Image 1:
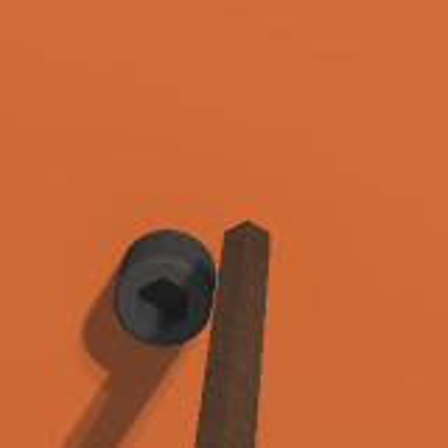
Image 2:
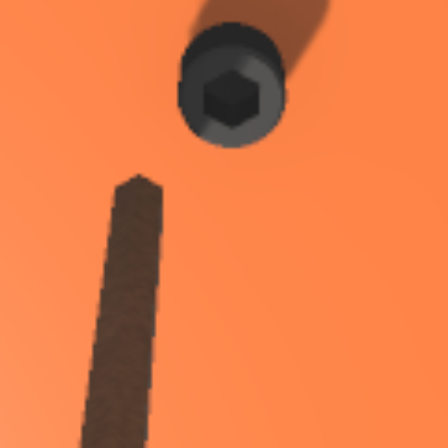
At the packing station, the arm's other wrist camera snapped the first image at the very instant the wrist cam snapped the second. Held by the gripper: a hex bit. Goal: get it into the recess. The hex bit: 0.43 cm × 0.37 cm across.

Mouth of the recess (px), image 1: (162, 303)
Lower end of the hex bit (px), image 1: (247, 243)
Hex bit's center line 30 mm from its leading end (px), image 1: (227, 425)
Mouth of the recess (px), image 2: (232, 99)
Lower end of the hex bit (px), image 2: (139, 198)
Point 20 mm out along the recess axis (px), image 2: (233, 204)
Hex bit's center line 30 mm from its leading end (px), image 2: (119, 393)
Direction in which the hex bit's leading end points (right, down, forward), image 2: [0.02, -0.37, 0.93]
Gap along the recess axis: 2.9 mm
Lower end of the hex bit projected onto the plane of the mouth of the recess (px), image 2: (140, 183)
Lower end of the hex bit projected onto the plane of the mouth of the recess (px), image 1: (248, 229)
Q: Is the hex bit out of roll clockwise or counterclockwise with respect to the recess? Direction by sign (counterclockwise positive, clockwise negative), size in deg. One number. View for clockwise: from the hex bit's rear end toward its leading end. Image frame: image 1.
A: 0
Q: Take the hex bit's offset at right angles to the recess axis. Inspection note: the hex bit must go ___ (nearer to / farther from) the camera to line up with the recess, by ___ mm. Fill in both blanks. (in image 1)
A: Farther from, 7.9 mm
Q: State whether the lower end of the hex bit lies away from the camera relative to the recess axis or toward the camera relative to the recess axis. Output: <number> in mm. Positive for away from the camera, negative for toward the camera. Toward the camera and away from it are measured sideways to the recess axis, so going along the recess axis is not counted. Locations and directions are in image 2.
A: +7.3
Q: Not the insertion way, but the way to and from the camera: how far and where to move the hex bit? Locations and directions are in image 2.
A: 7.3 mm closer to the camera
